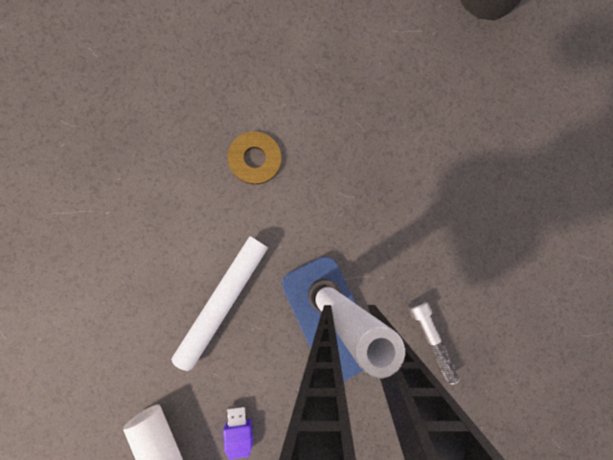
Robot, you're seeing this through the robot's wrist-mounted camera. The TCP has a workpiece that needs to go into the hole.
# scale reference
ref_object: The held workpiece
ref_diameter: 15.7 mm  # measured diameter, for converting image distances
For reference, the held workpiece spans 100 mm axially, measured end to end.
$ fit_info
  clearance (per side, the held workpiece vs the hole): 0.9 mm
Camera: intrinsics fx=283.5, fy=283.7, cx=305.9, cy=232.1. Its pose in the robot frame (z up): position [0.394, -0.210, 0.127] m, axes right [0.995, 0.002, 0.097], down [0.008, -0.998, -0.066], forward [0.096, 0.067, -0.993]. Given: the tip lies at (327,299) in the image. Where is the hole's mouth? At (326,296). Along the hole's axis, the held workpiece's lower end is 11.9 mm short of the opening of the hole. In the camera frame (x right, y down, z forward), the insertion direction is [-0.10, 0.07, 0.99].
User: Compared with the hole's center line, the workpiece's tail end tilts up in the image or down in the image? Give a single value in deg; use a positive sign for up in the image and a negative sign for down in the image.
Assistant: 0.0
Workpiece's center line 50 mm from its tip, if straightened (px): (345,316)
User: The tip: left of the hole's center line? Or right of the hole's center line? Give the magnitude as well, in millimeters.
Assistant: Left, 0.8 mm
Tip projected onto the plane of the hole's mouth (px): (324,296)
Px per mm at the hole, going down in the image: 1.4
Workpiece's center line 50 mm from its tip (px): (345,316)
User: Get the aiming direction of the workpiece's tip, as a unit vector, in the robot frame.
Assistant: [0.01, 0.00, -1.00]
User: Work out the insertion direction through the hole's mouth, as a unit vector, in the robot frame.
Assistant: [0.00, 0.00, -1.00]
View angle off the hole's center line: 13.0°
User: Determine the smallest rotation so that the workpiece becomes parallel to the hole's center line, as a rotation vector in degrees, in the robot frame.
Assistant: [0, 0, 0]
